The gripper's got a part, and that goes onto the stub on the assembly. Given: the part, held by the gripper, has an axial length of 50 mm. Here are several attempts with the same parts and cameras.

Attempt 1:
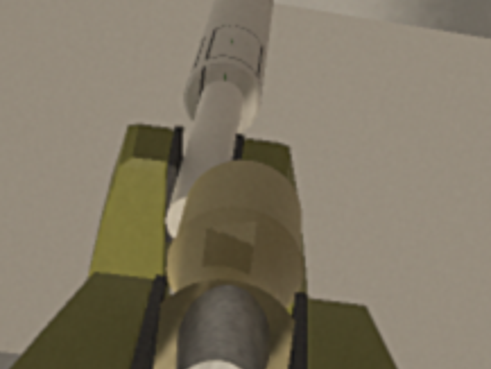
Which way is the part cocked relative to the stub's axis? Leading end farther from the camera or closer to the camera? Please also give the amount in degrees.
0°

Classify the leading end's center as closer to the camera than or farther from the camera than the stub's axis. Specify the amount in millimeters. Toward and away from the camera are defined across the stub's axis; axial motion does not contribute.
closer, 2.7 mm
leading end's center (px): (243, 214)
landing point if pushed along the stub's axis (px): (243, 212)
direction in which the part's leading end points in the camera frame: [0.00, -0.40, 0.92]

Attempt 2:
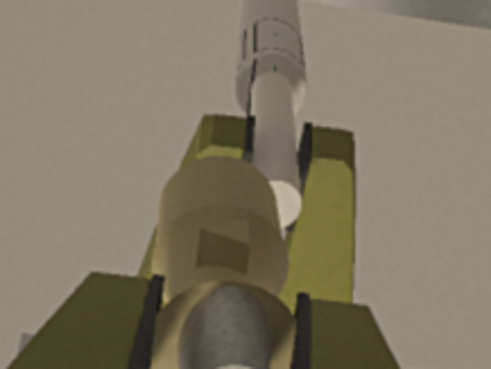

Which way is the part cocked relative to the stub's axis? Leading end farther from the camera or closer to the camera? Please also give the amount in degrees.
closer, 1°

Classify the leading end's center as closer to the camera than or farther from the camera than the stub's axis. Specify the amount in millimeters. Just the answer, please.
closer, 4.4 mm
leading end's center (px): (218, 209)
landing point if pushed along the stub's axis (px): (220, 175)
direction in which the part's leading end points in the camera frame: [-0.10, -0.42, 0.90]

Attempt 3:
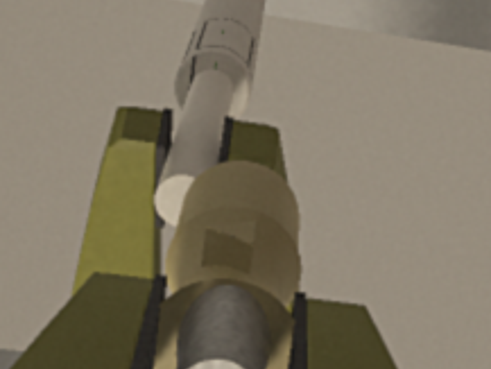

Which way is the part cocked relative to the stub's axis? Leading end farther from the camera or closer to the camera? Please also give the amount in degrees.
closer, 1°
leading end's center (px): (240, 214)
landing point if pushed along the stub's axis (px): (241, 210)
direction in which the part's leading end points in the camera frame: [-0.01, -0.40, 0.92]

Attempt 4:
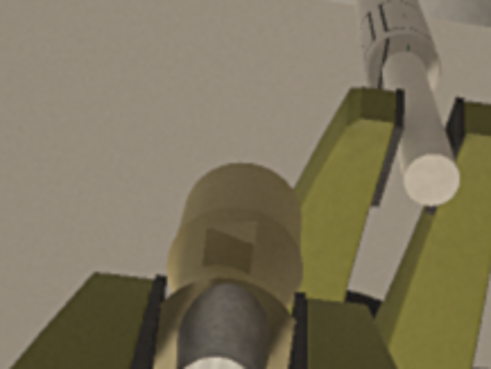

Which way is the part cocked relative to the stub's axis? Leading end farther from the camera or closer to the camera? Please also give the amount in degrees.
0°

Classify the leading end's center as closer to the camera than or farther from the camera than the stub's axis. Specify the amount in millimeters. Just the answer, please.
farther, 1.7 mm
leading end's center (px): (243, 216)
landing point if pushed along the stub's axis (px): (244, 202)
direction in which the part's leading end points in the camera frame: [0.00, -0.39, 0.92]

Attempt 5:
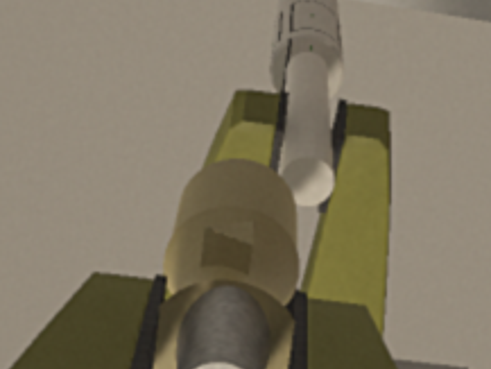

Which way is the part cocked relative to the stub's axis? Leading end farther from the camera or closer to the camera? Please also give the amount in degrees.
0°

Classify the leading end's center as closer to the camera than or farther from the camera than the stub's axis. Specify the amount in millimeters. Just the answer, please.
farther, 1.4 mm
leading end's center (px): (237, 212)
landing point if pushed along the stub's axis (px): (241, 186)
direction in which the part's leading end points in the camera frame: [-0.02, -0.41, 0.91]

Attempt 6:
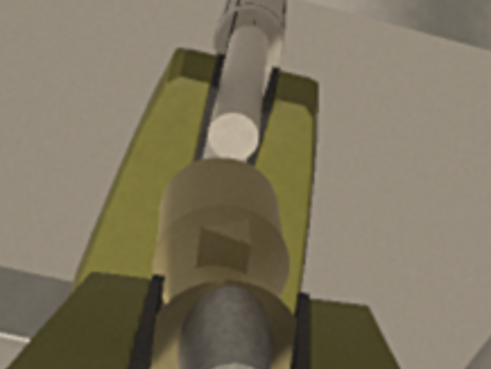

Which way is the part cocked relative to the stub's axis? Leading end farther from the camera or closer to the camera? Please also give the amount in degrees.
0°

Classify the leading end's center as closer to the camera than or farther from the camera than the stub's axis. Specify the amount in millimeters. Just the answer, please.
farther, 2.5 mm
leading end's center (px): (219, 210)
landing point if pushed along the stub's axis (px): (229, 152)
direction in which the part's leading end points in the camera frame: [-0.09, -0.41, 0.90]

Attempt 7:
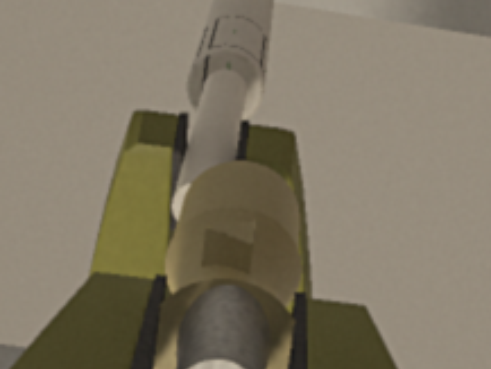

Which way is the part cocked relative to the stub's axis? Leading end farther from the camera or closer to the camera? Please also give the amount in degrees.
0°
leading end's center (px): (240, 214)
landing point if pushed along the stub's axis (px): (240, 212)
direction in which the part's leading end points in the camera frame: [-0.01, -0.40, 0.92]

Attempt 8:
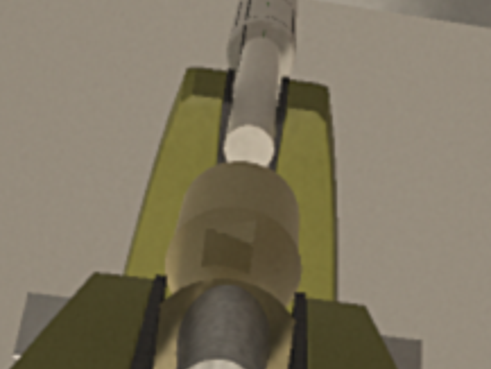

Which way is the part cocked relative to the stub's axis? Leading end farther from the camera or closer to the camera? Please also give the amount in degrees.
0°

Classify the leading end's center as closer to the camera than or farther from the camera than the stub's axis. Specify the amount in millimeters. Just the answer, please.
0.0 mm
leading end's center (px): (240, 214)
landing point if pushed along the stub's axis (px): (248, 148)
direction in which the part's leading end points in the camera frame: [-0.01, -0.40, 0.92]
